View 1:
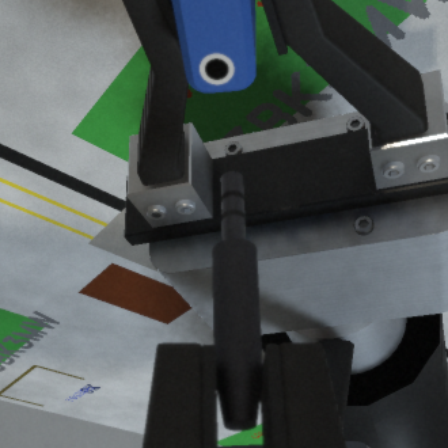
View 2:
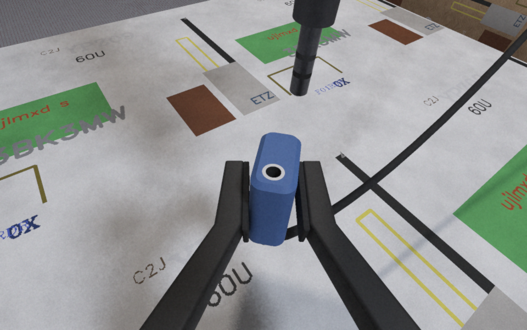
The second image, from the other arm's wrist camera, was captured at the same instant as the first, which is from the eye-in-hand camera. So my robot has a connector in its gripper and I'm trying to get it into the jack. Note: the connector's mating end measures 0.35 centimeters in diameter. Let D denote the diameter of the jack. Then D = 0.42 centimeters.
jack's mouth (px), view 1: (216, 69)
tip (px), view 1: (232, 176)
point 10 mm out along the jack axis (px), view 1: (215, 107)
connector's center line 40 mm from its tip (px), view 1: (240, 417)
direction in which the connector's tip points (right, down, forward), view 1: [-0.03, -0.91, 0.42]
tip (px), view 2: (298, 92)
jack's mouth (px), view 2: (273, 172)
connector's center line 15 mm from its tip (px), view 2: (314, 11)
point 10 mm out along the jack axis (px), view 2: (277, 142)
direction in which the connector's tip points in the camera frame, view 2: [-0.07, 0.62, 0.78]
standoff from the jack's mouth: 24.6 mm
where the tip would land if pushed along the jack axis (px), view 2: (283, 178)
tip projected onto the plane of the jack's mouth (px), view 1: (233, 76)
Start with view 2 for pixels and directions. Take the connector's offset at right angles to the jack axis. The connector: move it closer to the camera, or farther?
Farther
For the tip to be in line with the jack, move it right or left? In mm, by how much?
left, 2.7 mm
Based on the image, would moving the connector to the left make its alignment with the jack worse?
No
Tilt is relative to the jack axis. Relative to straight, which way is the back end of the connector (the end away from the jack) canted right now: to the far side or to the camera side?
Camera side
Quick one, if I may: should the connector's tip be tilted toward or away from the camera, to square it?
Toward
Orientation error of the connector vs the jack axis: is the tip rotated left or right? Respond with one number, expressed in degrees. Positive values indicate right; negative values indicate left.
-1
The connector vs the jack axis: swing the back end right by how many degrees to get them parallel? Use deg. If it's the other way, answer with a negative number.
-1
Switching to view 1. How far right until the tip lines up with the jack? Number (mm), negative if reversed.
-3.0
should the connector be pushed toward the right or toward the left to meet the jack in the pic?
toward the left
